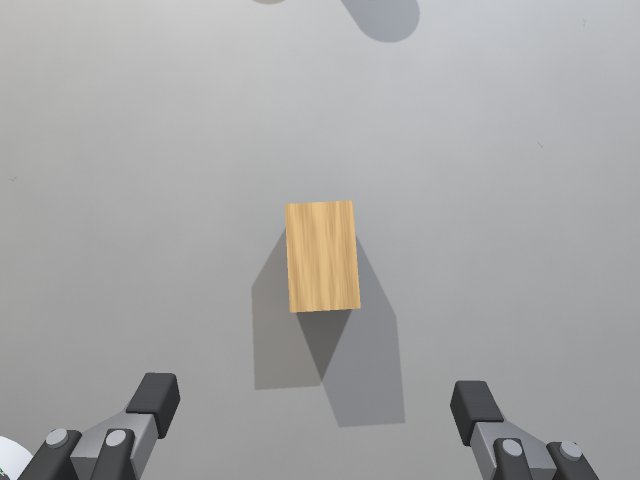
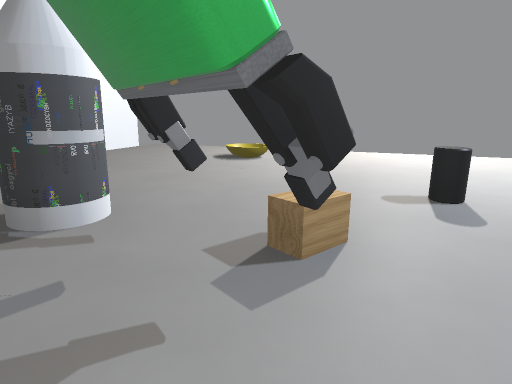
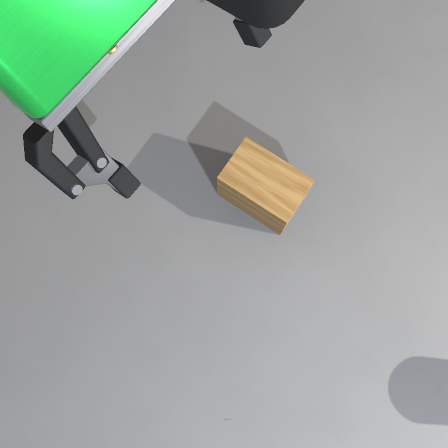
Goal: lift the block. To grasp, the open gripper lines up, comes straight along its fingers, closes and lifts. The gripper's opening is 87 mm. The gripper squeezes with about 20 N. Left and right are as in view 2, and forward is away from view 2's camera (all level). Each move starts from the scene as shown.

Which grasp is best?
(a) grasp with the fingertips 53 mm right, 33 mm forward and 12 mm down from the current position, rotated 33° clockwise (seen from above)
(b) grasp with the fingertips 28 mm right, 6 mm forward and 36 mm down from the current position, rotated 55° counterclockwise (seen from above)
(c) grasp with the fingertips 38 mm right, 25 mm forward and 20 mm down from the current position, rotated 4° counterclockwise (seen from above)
(c)

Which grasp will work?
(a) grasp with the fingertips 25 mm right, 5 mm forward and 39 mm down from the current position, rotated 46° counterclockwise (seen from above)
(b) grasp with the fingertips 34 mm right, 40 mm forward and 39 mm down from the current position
(b)

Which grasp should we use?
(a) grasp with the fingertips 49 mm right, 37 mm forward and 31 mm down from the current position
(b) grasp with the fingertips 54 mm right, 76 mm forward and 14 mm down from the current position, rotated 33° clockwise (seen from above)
(a)
